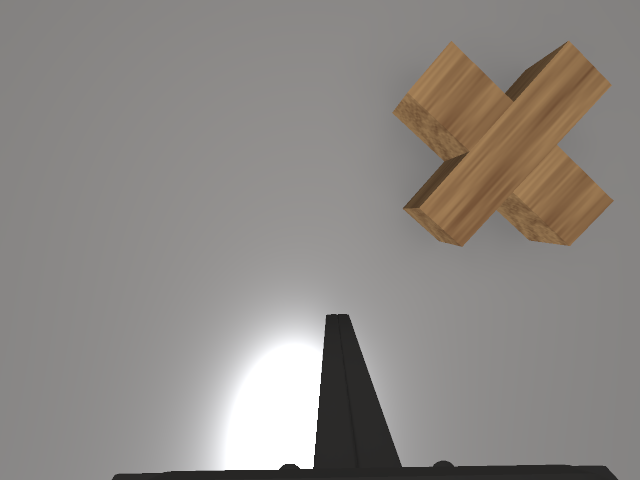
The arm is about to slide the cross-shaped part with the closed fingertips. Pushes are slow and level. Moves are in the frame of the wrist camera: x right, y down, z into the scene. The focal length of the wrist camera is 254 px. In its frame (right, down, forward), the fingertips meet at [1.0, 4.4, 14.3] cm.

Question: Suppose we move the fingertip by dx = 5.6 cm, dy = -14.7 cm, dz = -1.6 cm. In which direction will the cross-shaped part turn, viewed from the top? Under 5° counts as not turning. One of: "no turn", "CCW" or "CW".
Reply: CW

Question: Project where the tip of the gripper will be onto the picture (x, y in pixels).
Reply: [451, 32]

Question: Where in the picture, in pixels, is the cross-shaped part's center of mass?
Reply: [495, 153]

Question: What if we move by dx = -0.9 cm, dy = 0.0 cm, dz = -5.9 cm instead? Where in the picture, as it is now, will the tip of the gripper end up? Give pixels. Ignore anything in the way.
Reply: [323, 373]

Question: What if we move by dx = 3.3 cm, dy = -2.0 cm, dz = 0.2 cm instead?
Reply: [395, 281]

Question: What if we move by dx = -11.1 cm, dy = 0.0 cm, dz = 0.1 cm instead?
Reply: [141, 317]

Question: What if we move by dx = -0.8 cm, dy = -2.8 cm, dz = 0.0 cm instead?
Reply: [322, 268]

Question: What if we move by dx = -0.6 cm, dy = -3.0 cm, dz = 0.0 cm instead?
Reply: [326, 264]

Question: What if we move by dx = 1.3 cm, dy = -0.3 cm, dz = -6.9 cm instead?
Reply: [397, 379]
